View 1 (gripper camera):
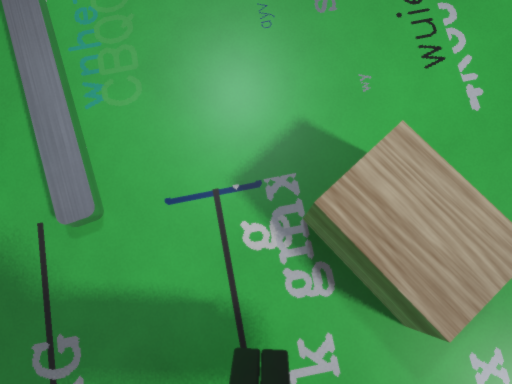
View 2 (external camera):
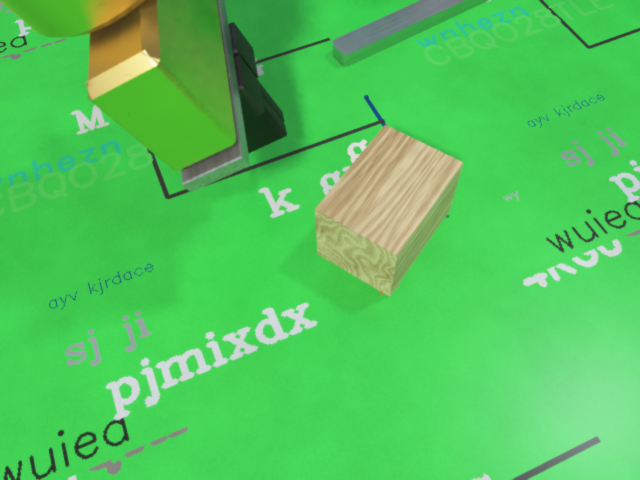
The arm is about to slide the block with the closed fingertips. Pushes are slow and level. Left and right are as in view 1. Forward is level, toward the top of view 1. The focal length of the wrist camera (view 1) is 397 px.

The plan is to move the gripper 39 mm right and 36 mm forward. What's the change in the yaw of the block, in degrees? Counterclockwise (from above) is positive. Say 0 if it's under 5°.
0

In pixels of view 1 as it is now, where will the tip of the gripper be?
(385, 254)

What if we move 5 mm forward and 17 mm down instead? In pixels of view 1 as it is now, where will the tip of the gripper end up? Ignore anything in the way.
(260, 351)
